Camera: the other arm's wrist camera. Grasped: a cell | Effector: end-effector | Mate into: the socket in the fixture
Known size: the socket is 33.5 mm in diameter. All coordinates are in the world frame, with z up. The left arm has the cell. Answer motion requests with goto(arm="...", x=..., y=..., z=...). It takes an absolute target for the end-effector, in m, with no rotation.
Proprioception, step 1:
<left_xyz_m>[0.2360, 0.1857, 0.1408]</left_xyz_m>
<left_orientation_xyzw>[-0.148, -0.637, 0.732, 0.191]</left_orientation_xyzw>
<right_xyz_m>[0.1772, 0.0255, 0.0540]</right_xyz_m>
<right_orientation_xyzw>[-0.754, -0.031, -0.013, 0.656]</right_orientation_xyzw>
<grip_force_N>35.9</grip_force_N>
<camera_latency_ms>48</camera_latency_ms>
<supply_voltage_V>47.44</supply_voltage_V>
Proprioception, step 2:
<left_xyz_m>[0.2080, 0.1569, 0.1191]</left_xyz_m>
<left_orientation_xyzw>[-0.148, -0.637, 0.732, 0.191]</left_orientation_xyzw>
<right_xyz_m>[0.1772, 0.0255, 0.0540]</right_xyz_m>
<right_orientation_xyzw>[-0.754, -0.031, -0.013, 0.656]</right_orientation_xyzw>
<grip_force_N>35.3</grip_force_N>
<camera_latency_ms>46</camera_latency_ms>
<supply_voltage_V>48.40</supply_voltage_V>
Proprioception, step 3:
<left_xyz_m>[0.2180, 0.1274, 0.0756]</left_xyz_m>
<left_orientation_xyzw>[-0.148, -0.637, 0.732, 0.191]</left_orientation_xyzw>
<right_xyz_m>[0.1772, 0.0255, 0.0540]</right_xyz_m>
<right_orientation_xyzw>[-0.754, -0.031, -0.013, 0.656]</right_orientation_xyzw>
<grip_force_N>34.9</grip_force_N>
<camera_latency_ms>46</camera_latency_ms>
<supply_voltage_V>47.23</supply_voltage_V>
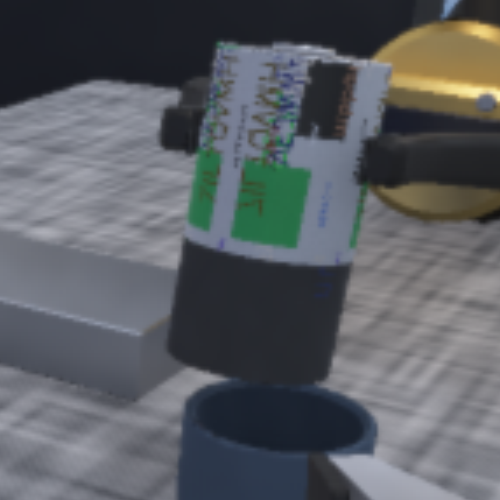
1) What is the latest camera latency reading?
46 ms

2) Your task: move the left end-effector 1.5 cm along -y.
goto(arm="left", x=0.2180, y=0.1124, z=0.0756)

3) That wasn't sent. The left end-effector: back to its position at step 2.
goto(arm="left", x=0.2080, y=0.1569, z=0.1191)
